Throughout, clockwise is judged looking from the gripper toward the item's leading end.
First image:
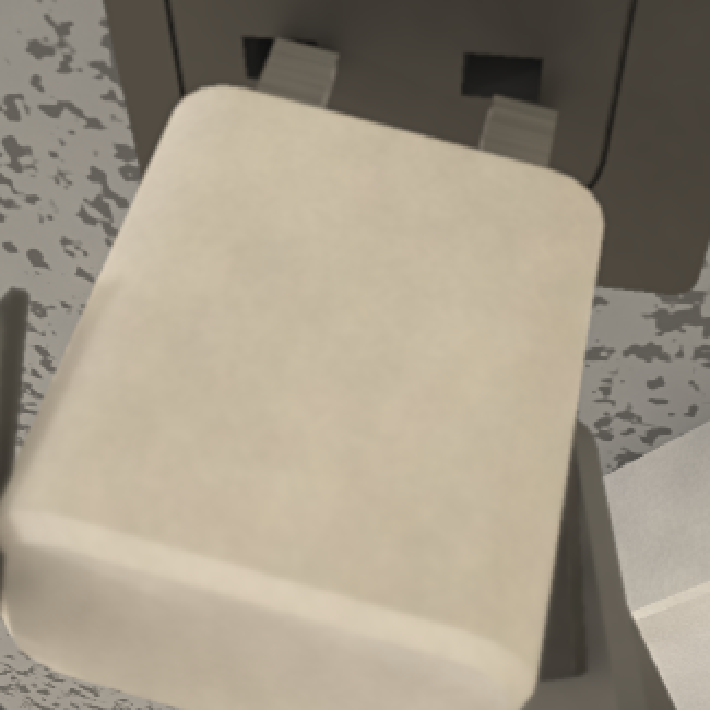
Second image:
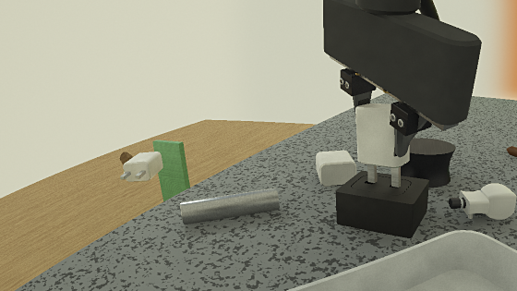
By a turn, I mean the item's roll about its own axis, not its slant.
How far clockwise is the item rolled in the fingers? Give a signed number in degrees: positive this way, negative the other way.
-21
